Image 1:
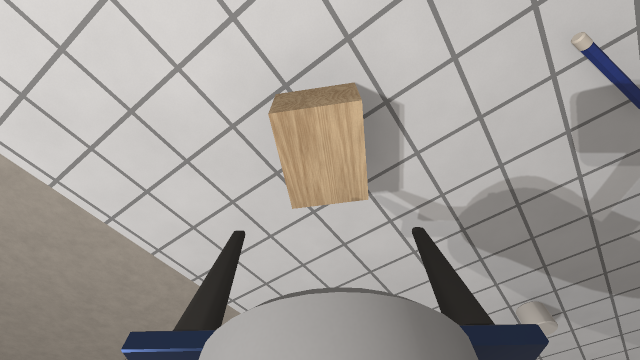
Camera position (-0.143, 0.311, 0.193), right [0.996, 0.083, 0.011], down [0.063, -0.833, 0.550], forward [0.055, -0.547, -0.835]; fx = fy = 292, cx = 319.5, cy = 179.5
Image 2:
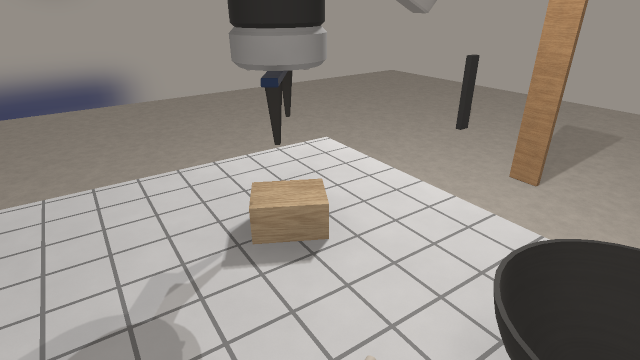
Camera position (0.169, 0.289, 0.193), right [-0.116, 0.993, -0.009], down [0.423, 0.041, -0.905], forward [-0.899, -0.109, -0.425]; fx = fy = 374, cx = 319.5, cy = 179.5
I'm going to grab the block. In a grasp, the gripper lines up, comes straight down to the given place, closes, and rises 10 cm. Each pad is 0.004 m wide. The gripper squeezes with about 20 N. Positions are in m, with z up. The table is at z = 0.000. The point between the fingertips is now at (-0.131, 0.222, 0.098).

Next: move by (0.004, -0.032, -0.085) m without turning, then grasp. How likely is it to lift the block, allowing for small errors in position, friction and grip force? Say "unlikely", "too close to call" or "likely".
too close to call
